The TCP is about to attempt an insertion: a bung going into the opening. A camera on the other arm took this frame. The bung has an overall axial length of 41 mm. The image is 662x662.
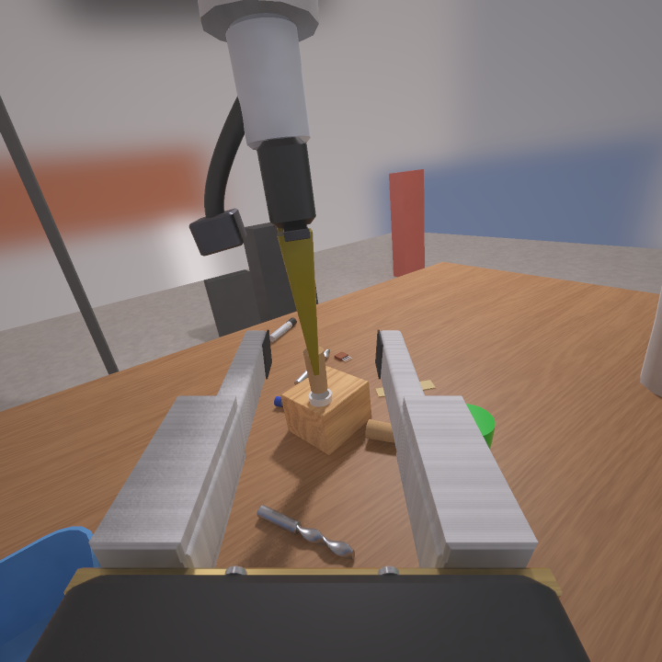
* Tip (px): (319, 388)
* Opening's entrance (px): (320, 394)
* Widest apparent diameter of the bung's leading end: 17 px
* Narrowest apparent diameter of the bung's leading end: 9 px
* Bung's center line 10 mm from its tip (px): (318, 379)
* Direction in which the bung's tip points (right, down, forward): [0.12, 0.91, 0.41]
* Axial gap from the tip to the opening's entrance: 8.6 mm
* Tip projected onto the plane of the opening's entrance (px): (320, 396)
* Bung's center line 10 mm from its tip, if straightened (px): (318, 379)
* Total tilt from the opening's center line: 0°
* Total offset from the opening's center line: 3.8 mm
